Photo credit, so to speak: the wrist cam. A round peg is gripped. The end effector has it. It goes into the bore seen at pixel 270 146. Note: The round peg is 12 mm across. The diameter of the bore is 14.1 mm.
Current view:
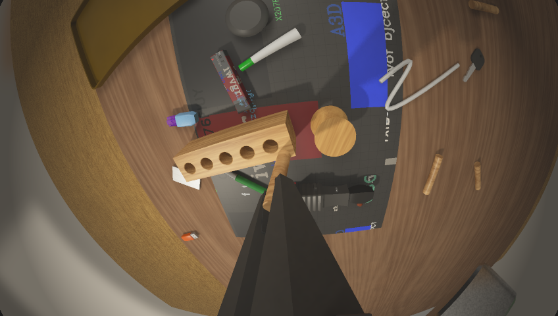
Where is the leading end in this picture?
(284, 155)
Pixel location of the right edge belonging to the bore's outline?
(278, 148)
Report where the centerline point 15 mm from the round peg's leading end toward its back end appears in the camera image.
(281, 165)
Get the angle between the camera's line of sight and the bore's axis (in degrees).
27 deg
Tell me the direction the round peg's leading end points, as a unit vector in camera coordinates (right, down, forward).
[0.16, -0.58, 0.80]
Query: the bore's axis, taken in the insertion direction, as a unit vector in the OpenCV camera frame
[0.08, -0.49, 0.87]
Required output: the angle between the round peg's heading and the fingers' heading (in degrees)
10 deg
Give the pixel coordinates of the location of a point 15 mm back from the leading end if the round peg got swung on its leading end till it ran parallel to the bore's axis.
(283, 163)
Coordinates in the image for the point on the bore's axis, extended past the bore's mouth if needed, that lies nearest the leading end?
(270, 147)
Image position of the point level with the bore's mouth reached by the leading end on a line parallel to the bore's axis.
(284, 154)
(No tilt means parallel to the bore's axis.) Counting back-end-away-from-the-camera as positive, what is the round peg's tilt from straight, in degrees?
7 degrees
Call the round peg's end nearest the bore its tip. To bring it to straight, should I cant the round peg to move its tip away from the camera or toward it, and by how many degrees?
Tip away from the camera, 7°
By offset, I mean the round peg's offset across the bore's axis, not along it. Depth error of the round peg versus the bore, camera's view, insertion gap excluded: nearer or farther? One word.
farther
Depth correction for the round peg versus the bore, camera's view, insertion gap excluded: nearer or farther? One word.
nearer
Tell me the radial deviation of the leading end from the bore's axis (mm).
14.8 mm
